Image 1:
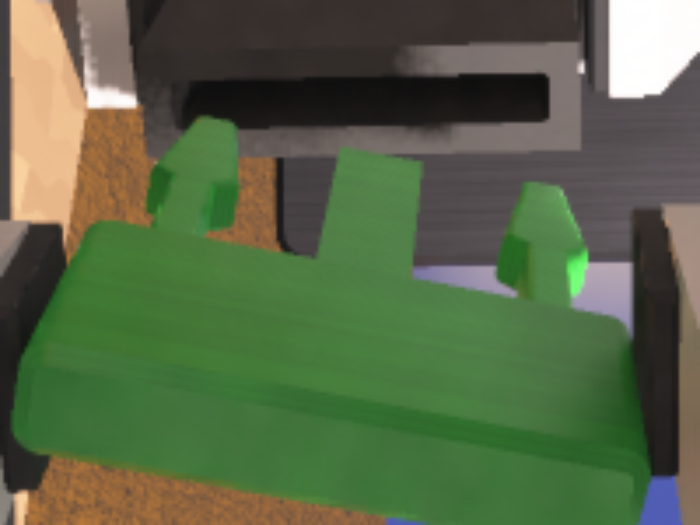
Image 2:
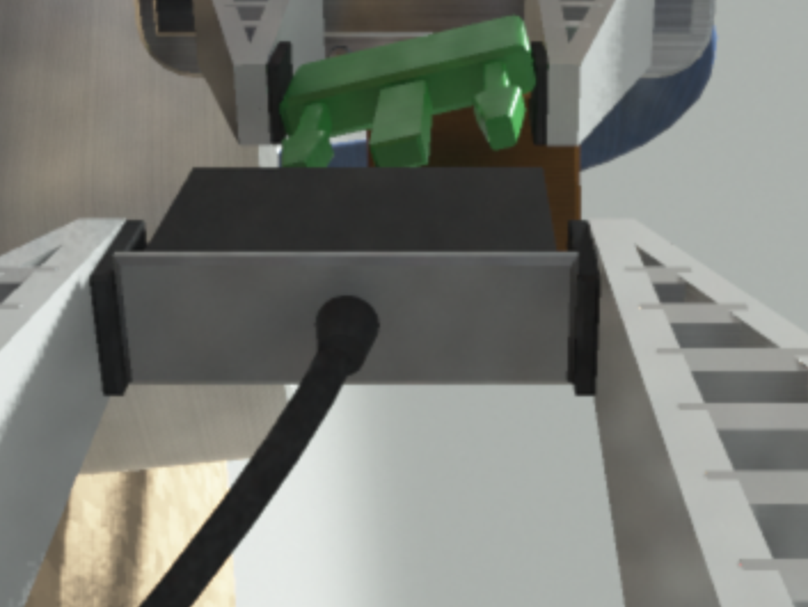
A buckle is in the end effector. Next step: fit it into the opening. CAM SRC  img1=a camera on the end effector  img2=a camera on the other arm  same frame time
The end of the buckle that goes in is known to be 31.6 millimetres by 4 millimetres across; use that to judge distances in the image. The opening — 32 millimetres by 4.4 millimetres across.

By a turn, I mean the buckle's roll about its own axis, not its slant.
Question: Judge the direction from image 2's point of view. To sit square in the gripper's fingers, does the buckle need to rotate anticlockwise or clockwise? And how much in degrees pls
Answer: 13° clockwise
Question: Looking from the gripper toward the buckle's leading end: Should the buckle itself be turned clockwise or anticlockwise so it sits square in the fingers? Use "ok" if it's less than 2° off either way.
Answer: Anticlockwise
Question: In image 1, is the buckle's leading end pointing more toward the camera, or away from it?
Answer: Away
